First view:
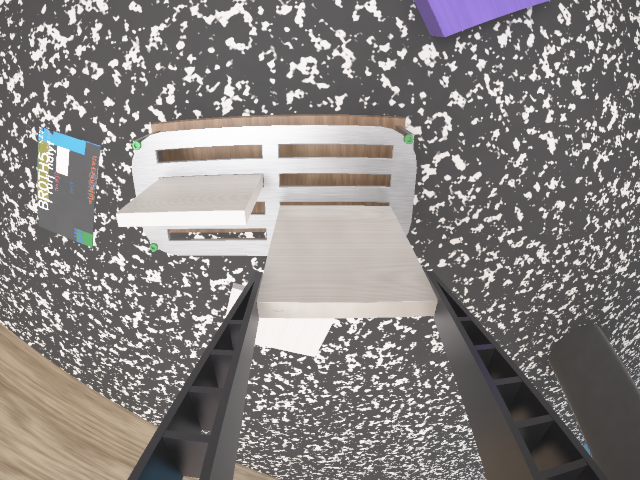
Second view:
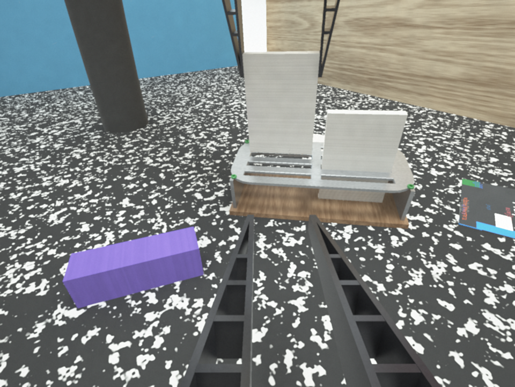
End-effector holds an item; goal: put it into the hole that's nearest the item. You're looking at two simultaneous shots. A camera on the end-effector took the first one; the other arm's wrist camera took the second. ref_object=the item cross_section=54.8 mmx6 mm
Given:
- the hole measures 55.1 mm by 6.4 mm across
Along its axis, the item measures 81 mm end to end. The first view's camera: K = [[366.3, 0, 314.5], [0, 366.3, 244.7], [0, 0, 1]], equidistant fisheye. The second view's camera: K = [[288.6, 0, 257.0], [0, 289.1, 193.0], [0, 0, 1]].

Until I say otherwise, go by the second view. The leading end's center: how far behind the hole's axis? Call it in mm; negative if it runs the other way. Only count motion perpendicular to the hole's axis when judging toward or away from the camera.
0.0
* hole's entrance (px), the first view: (335, 208)
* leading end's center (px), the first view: (335, 211)
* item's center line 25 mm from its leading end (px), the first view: (338, 232)
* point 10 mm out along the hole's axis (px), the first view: (336, 215)
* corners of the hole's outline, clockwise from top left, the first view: (280, 202), (389, 202), (388, 214), (280, 213)
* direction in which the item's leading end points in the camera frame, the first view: [0.00, -0.45, 0.89]
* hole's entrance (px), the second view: (280, 155)
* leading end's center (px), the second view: (280, 151)
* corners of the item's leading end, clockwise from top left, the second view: (251, 148), (311, 151), (311, 154), (249, 152)
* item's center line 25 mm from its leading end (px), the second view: (280, 125)
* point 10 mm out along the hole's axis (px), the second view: (280, 145)
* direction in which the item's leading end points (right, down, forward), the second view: [0.05, 0.78, 0.63]
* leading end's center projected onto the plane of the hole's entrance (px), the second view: (280, 155)
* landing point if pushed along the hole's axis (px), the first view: (335, 208)
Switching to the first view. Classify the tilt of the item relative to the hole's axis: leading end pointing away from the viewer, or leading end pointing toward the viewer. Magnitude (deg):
0°
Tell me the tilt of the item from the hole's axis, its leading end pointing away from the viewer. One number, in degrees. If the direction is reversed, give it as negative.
0
